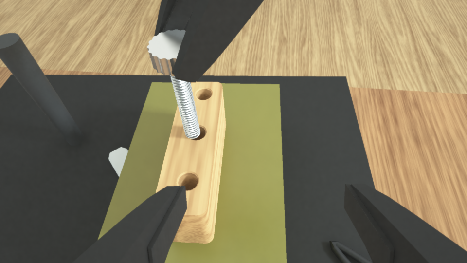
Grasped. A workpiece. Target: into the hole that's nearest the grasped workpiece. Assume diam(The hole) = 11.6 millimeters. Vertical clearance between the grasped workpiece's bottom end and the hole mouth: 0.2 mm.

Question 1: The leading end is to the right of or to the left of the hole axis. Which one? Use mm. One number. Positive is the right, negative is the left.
-2
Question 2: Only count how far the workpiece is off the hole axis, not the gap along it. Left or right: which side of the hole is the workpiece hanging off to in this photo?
left
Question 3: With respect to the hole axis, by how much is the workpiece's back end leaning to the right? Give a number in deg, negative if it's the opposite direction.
0.0
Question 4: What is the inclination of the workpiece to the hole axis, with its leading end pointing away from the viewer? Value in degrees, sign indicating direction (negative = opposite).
0.0
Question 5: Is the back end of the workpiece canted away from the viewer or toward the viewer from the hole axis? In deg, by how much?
0.0°
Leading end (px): (192, 133)
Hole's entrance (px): (196, 132)
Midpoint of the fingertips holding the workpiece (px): (172, 60)
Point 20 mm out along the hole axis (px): (192, 111)
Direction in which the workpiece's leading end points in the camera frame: [0.04, 0.63, 0.78]
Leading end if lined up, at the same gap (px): (196, 132)
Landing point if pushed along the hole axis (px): (193, 133)
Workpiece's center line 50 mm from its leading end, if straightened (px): (179, 73)
